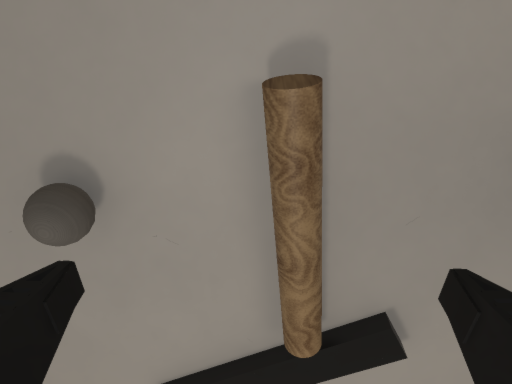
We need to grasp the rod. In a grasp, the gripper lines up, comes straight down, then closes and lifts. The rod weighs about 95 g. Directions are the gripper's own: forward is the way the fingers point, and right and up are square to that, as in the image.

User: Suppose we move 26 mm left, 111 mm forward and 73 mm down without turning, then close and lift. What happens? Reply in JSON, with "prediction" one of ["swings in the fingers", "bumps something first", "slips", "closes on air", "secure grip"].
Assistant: {"prediction": "bumps something first"}

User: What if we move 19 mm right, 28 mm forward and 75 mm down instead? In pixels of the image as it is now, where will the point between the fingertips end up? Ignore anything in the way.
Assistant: (300, 352)

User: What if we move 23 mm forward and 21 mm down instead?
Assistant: (260, 277)
